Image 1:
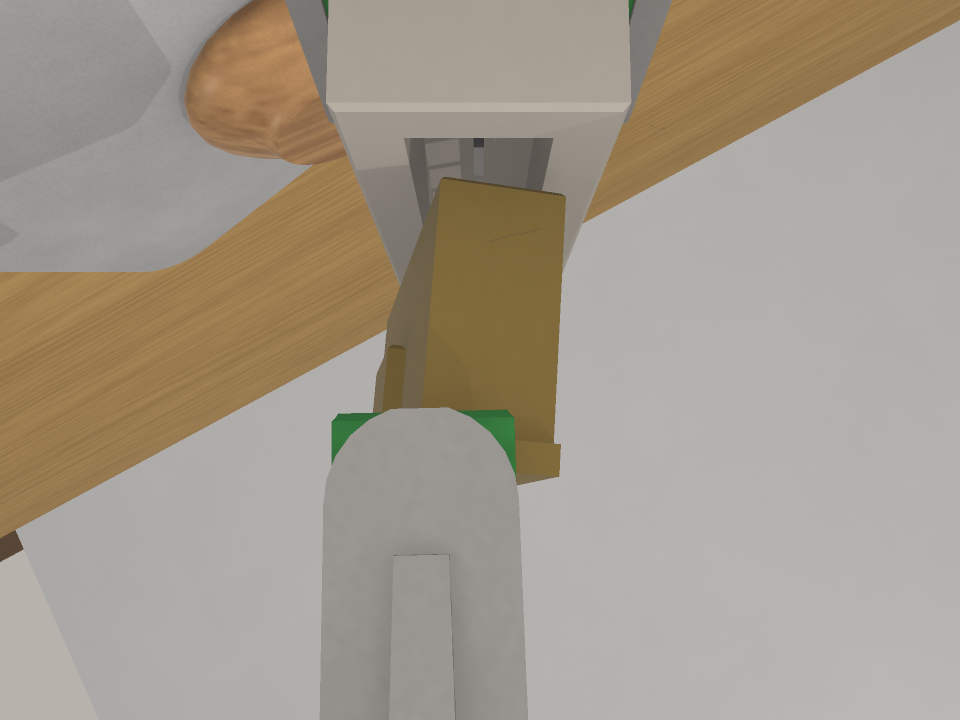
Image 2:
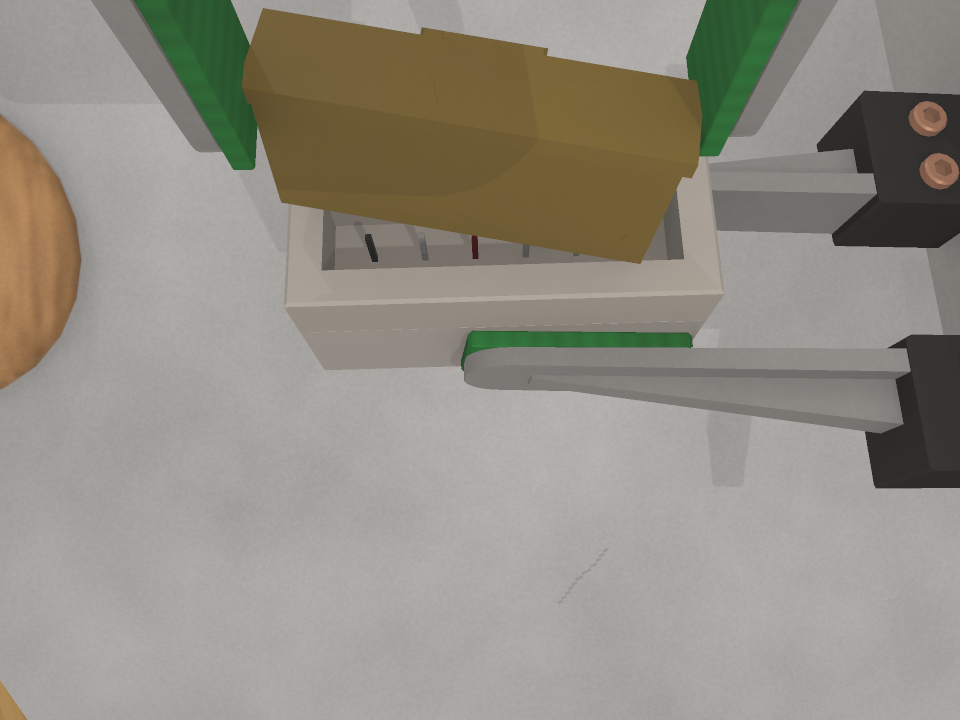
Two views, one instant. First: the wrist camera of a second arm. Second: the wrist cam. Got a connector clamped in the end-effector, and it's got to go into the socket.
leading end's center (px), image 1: (455, 270)
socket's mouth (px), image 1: (478, 232)
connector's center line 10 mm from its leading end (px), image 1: (446, 381)
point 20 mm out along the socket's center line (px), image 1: (478, 471)
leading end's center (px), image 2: (466, 201)
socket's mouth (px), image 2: (501, 226)
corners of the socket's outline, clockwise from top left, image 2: (323, 195), (676, 184), (684, 259), (321, 270)
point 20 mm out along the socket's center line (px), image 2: (503, 124)
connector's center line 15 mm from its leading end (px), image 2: (472, 113)
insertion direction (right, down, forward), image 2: [0.02, 0.30, 0.95]
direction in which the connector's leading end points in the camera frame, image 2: [-0.05, 0.37, 0.93]
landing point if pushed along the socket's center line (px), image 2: (467, 211)
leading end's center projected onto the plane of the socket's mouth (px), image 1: (455, 244)

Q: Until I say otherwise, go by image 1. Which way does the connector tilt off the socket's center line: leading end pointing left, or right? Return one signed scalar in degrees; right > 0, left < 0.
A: 4

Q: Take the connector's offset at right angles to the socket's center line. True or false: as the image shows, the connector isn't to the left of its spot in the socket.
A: False

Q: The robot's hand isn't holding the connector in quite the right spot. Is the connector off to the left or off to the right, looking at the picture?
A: It's off to the left.

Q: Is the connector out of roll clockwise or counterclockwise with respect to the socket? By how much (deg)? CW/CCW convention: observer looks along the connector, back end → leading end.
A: clockwise, 11°

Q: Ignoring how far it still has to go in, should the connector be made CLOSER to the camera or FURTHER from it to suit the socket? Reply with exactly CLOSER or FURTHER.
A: CLOSER

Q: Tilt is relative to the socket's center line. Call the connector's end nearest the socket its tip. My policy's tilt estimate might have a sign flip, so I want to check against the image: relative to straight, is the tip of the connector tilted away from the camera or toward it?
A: The tip is tilted away from the camera.

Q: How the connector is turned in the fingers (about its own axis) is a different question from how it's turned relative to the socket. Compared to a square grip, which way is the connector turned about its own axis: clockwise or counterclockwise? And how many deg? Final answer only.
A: clockwise, 11°

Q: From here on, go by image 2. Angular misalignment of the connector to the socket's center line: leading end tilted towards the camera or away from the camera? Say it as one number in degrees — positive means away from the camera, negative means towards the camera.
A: -4

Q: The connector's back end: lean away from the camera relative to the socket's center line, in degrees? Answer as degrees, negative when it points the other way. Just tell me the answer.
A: 4

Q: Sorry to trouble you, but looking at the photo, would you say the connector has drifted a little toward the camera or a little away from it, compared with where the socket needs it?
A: away
